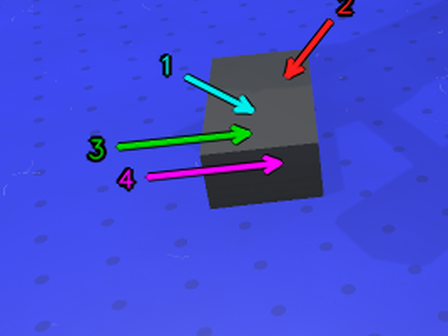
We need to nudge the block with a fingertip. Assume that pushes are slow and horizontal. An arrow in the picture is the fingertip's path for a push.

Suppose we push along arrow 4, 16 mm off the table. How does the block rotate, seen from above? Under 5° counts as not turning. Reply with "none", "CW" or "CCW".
CCW
